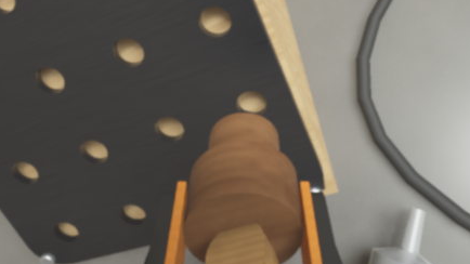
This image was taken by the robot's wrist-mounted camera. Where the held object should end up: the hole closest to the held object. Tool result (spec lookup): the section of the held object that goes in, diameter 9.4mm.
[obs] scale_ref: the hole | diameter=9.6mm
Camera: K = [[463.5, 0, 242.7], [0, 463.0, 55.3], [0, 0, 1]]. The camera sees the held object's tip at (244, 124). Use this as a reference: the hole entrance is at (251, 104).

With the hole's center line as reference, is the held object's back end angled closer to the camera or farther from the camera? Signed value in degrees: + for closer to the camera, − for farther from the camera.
-6
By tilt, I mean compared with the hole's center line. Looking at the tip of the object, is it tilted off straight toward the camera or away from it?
Toward
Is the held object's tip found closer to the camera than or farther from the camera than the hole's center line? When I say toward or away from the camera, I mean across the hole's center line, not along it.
Closer
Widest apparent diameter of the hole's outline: 30 px
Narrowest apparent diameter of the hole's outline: 26 px
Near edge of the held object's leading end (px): (246, 110)
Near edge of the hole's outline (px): (254, 91)
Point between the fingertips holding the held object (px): (243, 199)
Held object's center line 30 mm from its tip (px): (243, 218)
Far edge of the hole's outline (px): (249, 117)
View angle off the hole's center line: 30°
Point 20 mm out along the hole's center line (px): (245, 140)
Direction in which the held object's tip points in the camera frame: [0.01, -0.51, 0.86]
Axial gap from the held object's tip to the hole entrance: 25.5 mm
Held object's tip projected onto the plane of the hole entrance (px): (252, 79)
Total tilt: 8°
